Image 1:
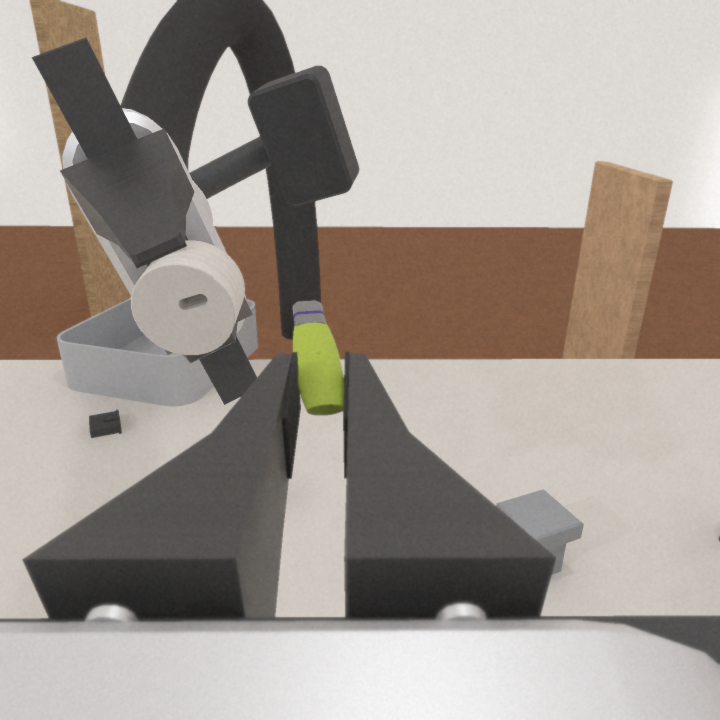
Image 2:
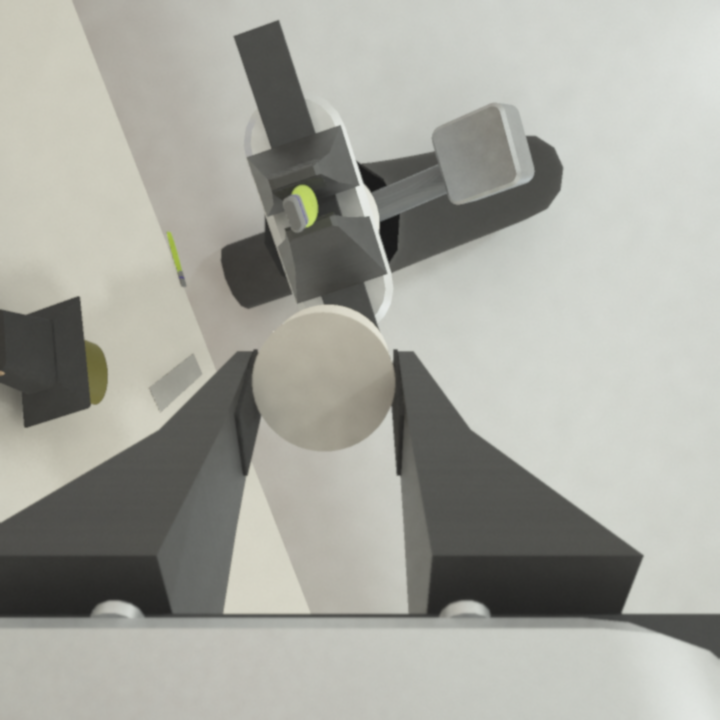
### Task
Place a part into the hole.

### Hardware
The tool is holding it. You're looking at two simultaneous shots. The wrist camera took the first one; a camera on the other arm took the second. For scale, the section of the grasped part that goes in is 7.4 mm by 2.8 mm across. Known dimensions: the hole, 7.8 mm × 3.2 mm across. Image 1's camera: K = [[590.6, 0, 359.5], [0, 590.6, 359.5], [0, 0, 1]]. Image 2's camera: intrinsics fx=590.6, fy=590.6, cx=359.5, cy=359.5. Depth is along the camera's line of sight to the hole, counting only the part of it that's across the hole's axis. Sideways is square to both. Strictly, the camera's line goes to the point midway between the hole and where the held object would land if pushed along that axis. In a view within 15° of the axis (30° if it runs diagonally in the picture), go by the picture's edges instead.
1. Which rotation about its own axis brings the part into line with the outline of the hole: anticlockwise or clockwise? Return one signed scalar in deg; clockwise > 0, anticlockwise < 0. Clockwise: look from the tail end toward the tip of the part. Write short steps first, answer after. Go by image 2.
Across its tip, its midline runs from (287, 201) to (297, 229)
Matched to the hole, that would run from (292, 200) to (293, 230)
So it's rolled about 18° clockwise
Answer: -18
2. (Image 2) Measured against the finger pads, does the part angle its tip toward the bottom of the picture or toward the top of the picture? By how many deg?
down, 8°
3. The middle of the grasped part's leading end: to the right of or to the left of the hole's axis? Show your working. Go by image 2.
Tip at (292, 215), hole at (336, 350)
Gap along the axis ≈ 2.0 mm
Pushed straight in, it lands at (291, 215)
Its miss has a component of 43.3 px to the left
Scale that way ≈ 4.84 px/mm
Offset = 43.3 / 4.84 = 8.9 mm
Answer: left
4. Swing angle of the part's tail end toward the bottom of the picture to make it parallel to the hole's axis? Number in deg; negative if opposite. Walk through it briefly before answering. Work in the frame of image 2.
Tip at (292, 215)
30 mm back along its center line: (306, 204)
If it were straight, that would be at (305, 223)
The difference has a component of 18.5 px toward the top of the picture
At about 4.03 px/mm, that's 18.5 / 4.03 = 4.6 mm
Its tail end leans asin(4.6 / 30) = 9° that way, so its tip points toward the bottom of the picture
Answer: +9
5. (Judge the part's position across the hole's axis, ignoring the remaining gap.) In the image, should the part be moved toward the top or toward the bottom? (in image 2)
Bottom
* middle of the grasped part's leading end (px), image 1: (307, 305)
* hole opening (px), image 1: (192, 302)
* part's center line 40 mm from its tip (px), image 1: (322, 388)
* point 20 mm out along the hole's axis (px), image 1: (172, 342)
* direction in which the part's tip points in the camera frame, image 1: [-0.15, -0.48, 0.86]
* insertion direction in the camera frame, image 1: [-0.01, -0.53, 0.85]
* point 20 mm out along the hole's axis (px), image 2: (339, 337)
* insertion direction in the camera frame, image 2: [0.00, 0.18, -0.98]
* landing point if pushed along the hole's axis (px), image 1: (307, 301)
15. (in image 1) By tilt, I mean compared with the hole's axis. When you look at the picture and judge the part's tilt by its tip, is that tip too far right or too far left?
The tip is too far left.
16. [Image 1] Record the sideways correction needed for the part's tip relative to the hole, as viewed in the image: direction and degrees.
Right, 7°
